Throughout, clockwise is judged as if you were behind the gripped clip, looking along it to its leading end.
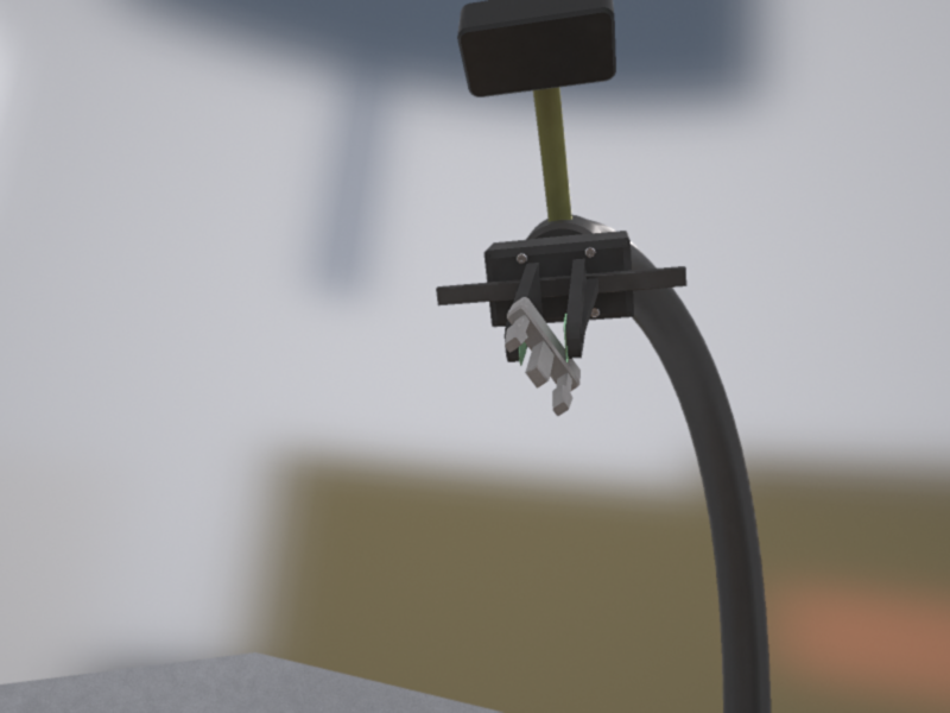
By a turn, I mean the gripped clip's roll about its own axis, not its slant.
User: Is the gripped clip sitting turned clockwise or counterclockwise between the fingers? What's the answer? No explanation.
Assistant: clockwise
